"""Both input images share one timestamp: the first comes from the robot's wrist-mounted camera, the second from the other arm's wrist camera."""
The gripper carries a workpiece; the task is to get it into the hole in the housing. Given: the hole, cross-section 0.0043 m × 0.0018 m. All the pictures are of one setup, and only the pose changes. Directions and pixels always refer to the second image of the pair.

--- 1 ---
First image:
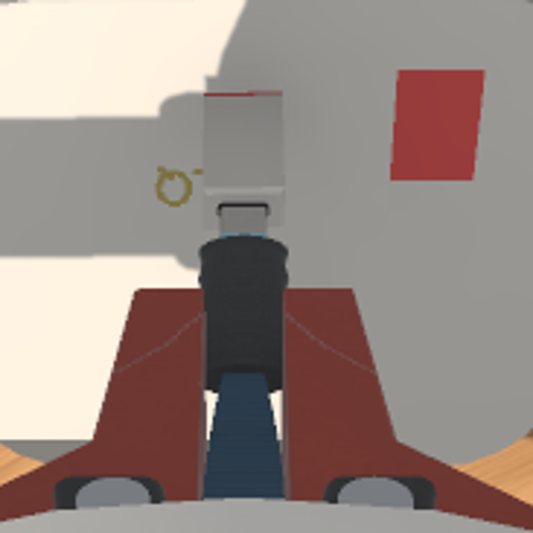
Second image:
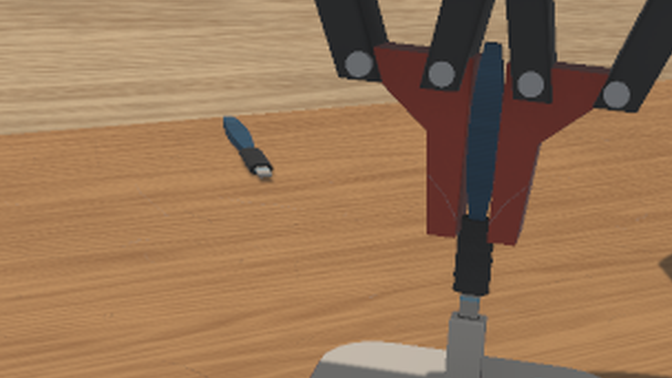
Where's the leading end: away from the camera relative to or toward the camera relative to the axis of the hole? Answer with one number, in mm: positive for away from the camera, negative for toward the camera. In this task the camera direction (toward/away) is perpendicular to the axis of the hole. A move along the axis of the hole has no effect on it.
0.0

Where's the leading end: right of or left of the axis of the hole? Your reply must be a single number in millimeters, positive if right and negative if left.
0.0

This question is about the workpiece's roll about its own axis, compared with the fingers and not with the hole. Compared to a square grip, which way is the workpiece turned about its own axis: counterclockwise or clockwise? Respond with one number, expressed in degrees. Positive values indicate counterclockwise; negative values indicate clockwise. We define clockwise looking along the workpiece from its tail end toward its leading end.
0.0

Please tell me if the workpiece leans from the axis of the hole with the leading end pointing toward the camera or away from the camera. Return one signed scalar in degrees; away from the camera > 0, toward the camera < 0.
0.0
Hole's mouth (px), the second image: (468, 316)

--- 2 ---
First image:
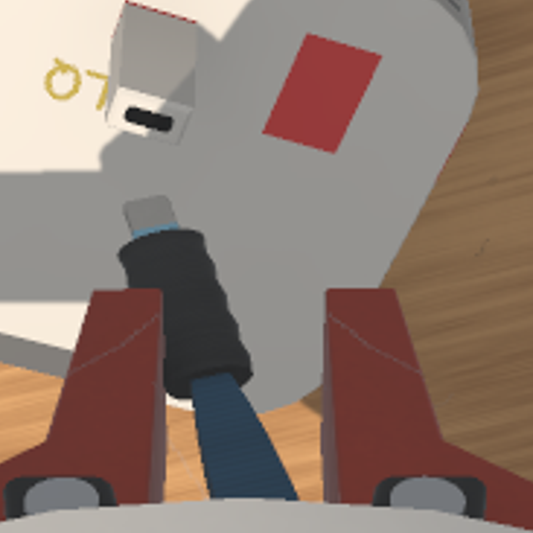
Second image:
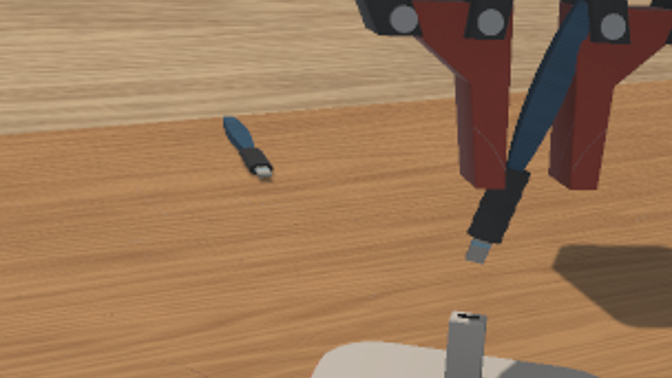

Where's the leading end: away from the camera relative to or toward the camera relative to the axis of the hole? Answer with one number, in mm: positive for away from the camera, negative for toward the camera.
0.1

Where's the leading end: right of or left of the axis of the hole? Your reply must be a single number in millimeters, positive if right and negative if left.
0.1

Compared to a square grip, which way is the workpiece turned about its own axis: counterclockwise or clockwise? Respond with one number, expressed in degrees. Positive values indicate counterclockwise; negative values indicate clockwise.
-0.8

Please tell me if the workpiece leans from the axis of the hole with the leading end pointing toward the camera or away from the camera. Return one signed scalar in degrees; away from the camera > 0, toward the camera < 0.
1.4
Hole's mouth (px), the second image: (468, 316)
